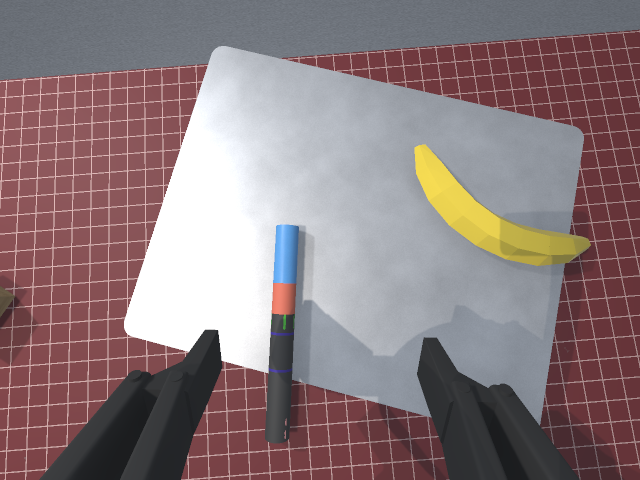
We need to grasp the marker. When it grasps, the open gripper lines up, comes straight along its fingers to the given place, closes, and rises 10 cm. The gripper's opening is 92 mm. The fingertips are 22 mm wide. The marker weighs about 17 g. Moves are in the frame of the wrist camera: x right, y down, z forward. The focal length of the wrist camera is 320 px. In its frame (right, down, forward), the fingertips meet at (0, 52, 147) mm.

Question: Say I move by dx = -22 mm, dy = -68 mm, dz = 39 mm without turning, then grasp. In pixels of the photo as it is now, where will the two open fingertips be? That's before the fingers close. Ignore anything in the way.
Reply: (203, 209) and (361, 214)

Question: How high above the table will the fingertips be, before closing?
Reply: 51 mm

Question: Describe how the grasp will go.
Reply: The fingers miss it, and close on air.

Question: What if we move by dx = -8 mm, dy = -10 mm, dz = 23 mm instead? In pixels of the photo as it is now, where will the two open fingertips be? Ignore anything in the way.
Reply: (218, 316) and (391, 322)

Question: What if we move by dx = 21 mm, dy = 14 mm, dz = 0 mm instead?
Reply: (265, 380) and (465, 387)

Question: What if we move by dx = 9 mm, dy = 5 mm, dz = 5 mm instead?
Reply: (242, 356) and (436, 363)

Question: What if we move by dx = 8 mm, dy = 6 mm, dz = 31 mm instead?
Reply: (251, 341) and (417, 347)

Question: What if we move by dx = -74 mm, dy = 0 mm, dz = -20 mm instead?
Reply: (19, 366) and (249, 374)

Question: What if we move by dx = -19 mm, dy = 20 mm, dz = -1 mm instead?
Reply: (177, 392) and (378, 400)

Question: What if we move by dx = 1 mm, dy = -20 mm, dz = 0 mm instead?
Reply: (222, 305) and (422, 312)
